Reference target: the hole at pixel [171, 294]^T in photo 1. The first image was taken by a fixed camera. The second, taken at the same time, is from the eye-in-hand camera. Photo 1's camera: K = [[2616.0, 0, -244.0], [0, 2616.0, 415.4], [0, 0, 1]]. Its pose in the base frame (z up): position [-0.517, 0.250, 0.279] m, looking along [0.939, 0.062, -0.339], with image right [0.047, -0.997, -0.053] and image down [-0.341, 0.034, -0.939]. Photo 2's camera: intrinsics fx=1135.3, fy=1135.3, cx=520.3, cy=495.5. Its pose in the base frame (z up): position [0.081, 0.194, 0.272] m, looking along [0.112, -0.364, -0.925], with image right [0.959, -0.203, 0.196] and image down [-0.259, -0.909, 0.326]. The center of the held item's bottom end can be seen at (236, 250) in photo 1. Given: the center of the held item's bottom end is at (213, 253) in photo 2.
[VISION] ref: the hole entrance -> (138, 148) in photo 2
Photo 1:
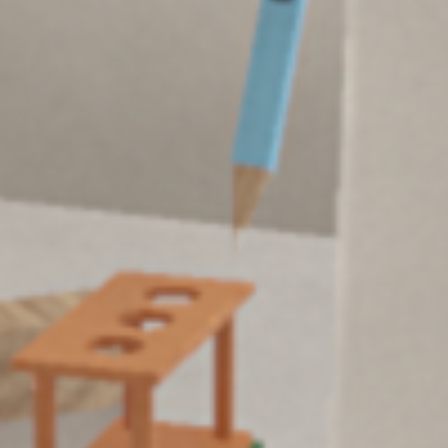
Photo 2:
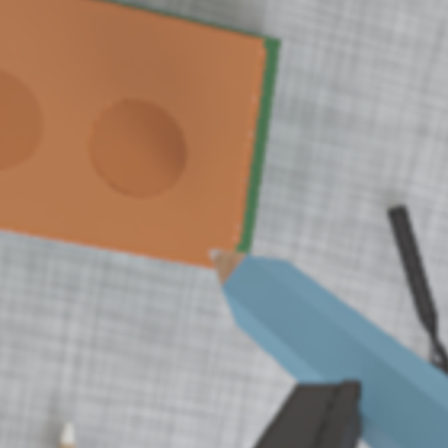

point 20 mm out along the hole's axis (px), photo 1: (172, 209)
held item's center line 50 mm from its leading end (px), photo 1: (277, 35)
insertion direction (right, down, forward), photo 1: [0.05, 0.94, 0.34]
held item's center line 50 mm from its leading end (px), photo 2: (358, 372)
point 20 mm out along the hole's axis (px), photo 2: (119, 155)
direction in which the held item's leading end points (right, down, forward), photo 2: [-0.52, -0.42, 0.75]
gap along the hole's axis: 8.0 mm
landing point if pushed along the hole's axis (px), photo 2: (216, 246)
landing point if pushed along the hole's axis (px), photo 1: (236, 283)

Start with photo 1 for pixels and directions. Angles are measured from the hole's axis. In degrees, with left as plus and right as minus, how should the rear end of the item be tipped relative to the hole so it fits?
+10.1°

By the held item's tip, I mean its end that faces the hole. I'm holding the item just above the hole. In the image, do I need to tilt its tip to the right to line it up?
Yes

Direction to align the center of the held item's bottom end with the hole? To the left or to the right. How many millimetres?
left, 14.6 mm

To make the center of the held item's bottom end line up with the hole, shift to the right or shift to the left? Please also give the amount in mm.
left, 14.6 mm

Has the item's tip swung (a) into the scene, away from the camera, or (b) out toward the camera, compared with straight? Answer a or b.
b

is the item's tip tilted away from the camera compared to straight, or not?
no

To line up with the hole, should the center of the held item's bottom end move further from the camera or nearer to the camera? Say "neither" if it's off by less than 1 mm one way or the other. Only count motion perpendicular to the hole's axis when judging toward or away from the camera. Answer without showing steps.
nearer

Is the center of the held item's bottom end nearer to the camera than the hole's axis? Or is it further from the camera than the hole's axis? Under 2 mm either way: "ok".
further

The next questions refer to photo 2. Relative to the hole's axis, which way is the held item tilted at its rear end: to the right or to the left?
right

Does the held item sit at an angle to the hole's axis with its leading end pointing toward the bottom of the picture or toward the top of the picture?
up

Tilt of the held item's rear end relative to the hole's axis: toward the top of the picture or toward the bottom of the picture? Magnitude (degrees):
down, 8.3 degrees
